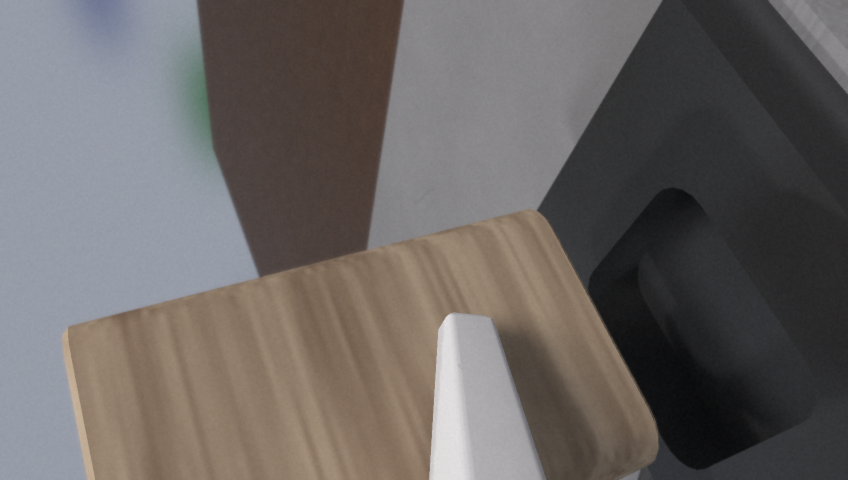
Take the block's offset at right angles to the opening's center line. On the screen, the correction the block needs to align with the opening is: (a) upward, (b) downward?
(b) downward

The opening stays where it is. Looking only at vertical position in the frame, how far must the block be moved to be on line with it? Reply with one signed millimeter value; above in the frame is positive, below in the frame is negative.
-3.3 mm

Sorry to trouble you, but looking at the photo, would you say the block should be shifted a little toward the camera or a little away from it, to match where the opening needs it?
away

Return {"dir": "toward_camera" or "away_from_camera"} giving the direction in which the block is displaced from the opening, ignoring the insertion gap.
{"dir": "toward_camera"}

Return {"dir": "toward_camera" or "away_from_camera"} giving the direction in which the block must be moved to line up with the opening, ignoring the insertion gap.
{"dir": "away_from_camera"}
